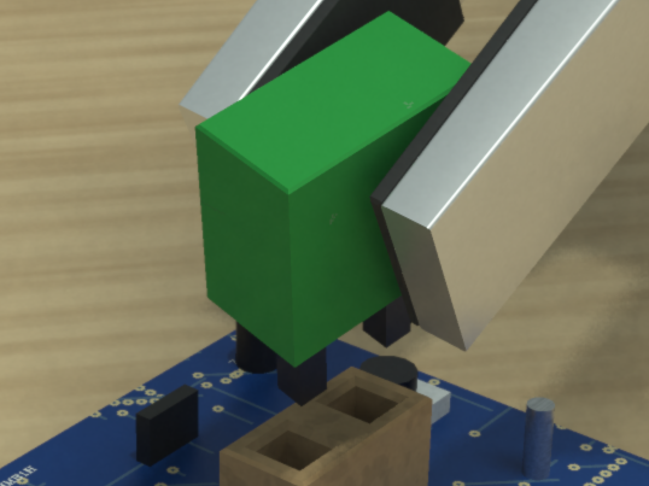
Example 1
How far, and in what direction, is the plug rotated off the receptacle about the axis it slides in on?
11 degrees clockwise
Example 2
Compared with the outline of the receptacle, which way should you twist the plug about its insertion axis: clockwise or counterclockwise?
Twist it counterclockwise.
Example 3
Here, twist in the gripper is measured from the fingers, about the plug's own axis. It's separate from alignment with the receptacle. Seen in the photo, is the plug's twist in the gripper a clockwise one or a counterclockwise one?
It's a clockwise twist.
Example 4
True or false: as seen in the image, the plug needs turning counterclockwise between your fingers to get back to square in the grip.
True
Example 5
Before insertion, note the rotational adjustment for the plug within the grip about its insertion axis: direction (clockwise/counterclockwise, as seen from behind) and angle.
Counterclockwise, 10°
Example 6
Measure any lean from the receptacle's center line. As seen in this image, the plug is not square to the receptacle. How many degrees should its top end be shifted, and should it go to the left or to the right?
2 degrees, to the right
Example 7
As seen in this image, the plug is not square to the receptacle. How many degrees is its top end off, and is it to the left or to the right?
2 degrees, to the left
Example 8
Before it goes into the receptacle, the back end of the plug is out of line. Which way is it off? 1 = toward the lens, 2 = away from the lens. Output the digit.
1
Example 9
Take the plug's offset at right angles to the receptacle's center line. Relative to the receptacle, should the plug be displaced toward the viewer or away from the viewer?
Toward the viewer
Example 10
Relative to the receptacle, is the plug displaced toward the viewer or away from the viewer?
Away from the viewer
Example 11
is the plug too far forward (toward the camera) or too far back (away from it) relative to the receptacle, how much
too far back, 2.2 mm
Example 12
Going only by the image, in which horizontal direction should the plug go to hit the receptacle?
Leftward
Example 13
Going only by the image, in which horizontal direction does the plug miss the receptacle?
Rightward
